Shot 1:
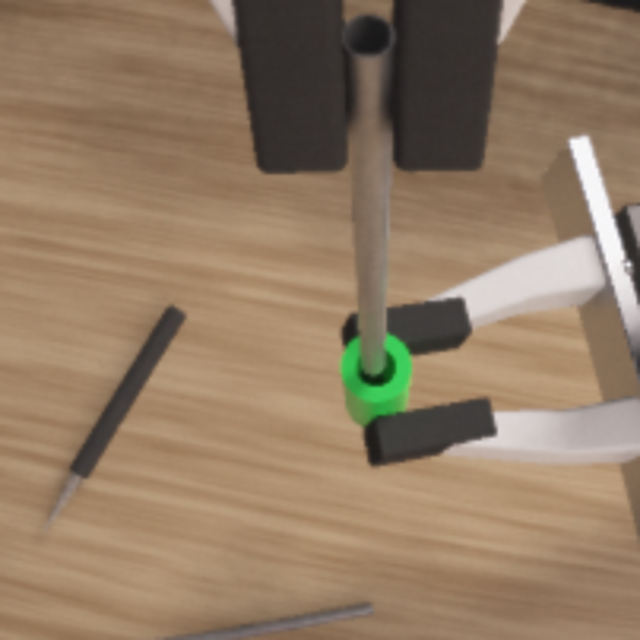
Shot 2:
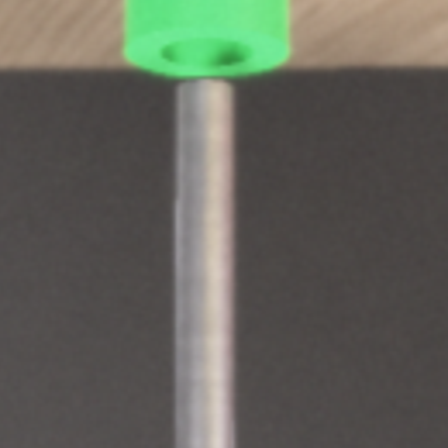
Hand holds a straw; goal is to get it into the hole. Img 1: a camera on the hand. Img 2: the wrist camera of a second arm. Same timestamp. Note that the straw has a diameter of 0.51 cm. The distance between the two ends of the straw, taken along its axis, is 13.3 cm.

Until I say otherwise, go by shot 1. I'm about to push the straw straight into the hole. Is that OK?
Yes. It's lined up and straight, so push it straight in.
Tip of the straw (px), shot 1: [372, 363]
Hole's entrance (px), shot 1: [376, 366]
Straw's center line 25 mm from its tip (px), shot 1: [372, 332]
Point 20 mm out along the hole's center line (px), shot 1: [376, 343]
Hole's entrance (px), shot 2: [206, 53]
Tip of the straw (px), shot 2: [204, 87]
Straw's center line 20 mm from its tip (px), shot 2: [204, 301]
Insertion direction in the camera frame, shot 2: [0.00, -0.96, 0.29]
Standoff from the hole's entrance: 3.2 mm
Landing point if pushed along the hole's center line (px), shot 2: [204, 55]
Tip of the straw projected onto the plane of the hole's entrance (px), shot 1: [372, 366]
